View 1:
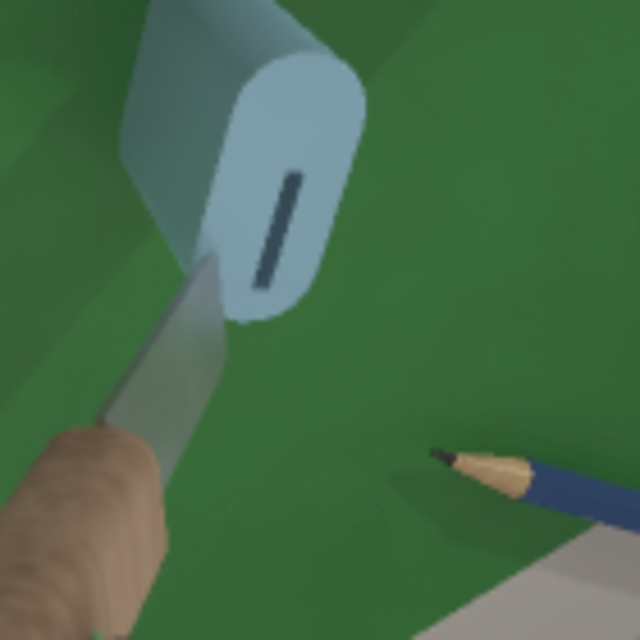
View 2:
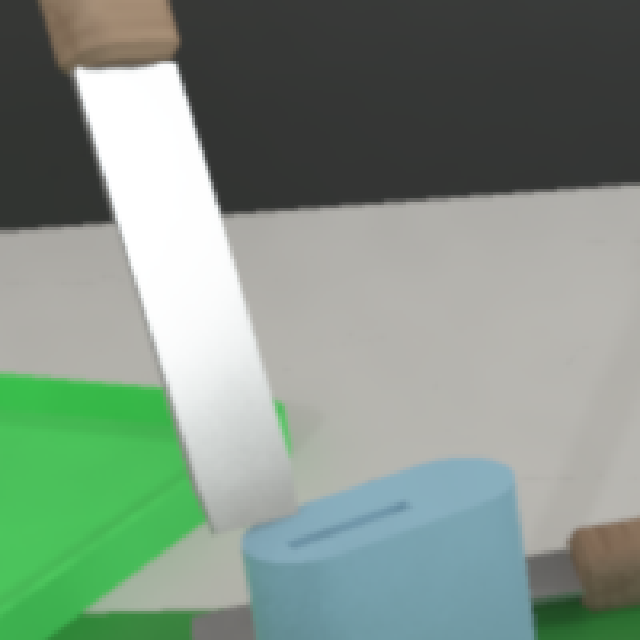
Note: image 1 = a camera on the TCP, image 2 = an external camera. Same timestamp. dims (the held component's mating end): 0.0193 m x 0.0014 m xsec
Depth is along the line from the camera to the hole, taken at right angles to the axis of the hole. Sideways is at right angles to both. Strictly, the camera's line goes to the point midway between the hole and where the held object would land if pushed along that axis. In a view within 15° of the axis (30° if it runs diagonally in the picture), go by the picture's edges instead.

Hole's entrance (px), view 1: (277, 232)
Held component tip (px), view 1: (220, 300)
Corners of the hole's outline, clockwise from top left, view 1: (286, 170), (305, 173), (268, 291), (251, 289)
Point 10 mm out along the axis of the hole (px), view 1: (297, 258)
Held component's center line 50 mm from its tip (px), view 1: (154, 416)
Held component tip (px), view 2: (256, 524)
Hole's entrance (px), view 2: (350, 524)
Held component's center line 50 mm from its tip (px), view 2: (166, 216)
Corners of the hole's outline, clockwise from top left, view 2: (285, 543), (403, 501), (413, 506), (294, 549)
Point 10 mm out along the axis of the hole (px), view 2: (341, 465)
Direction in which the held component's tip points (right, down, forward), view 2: [0.29, 0.96, -0.05]
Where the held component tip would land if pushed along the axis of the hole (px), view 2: (258, 536)
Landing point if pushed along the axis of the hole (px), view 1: (217, 295)

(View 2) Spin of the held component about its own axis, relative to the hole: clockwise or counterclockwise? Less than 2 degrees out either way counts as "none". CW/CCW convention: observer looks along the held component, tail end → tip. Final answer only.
Counterclockwise

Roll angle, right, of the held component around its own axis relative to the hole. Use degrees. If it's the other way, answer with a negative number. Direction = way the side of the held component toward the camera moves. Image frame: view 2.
20

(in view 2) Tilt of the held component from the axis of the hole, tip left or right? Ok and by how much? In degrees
Right, 7 degrees

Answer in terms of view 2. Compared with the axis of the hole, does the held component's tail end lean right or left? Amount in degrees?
Left, 7 degrees

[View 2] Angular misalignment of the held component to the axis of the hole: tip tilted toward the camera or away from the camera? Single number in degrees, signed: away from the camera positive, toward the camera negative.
-26

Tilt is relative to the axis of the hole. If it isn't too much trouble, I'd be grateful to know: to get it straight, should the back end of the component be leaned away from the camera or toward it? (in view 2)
Toward

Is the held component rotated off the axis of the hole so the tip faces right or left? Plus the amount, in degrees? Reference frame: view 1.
Right, 16 degrees

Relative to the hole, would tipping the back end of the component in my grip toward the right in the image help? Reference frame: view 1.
Yes
